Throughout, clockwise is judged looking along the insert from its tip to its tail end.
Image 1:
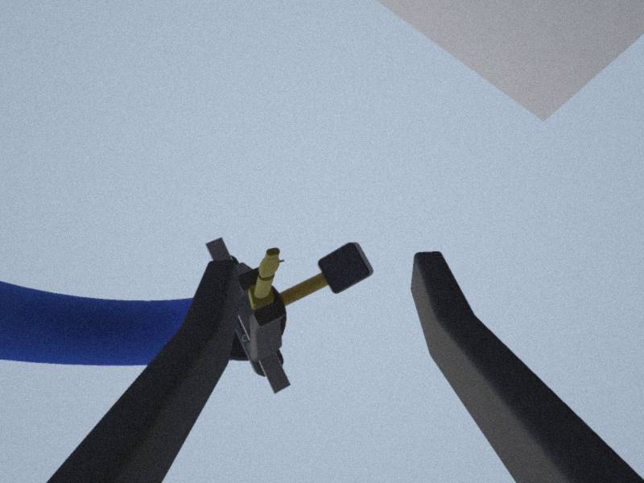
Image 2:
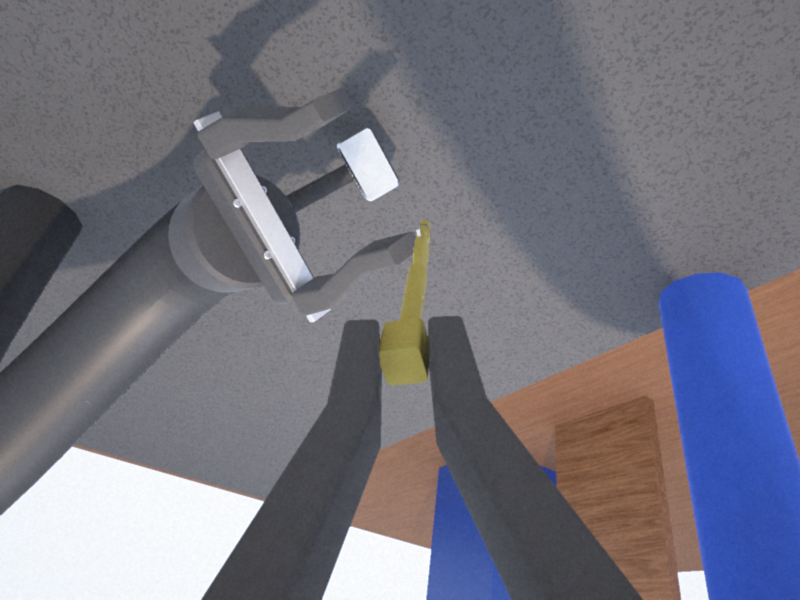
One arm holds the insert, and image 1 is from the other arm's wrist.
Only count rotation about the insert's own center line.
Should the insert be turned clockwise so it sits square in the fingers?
no
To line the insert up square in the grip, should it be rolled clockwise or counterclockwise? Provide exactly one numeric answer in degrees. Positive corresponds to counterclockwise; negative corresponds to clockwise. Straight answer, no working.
12
